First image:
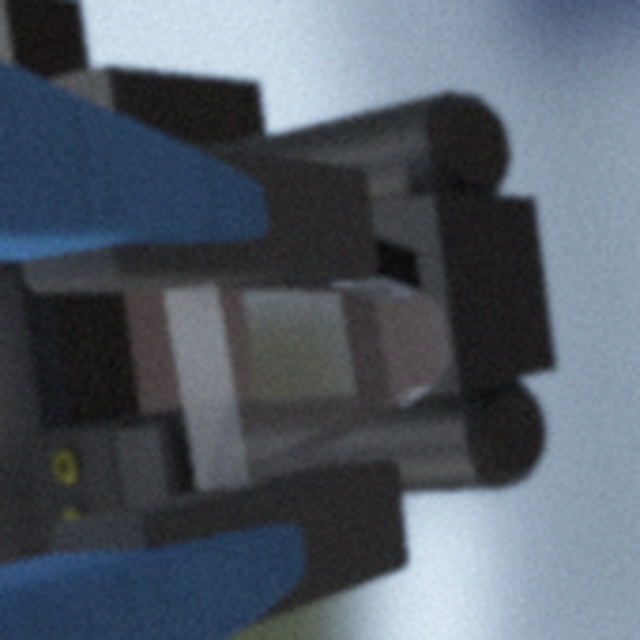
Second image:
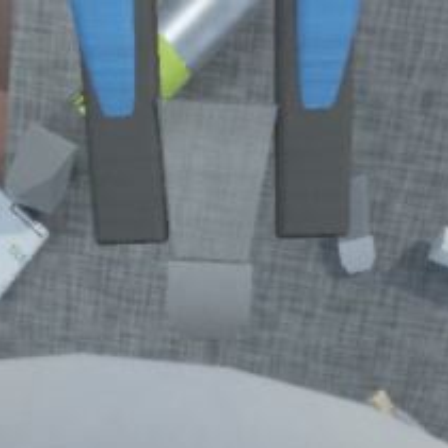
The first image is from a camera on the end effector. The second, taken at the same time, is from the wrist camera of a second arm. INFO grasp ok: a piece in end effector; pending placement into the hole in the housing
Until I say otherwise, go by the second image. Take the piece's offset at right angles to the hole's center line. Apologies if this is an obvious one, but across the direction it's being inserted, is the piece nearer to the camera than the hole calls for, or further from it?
further

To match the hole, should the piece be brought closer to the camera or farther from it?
Closer

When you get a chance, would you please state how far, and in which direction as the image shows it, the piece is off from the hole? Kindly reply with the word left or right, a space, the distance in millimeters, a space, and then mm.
right 4.4 mm

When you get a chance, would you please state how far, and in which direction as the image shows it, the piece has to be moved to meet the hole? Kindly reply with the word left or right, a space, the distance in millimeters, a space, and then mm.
left 4.4 mm

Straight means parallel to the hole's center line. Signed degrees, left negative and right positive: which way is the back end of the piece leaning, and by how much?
+2°

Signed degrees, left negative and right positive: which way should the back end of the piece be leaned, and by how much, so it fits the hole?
-2°

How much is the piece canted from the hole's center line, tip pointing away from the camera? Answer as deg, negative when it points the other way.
+3
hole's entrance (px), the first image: x=401, y=300
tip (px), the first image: x=436, y=334
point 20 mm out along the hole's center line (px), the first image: x=285, y=312
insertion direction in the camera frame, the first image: [0.51, -0.11, 0.85]
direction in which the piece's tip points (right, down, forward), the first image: [0.55, -0.16, 0.82]
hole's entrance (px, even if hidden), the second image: x=179, y=384
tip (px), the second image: x=206, y=336
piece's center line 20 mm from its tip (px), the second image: x=213, y=201
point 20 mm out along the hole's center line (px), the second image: x=177, y=246
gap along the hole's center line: 6.0 mm
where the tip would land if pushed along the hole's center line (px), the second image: x=206, y=373
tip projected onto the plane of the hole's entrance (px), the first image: x=465, y=330

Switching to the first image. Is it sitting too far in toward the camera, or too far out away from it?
Too far in toward the camera

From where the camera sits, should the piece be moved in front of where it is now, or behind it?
behind
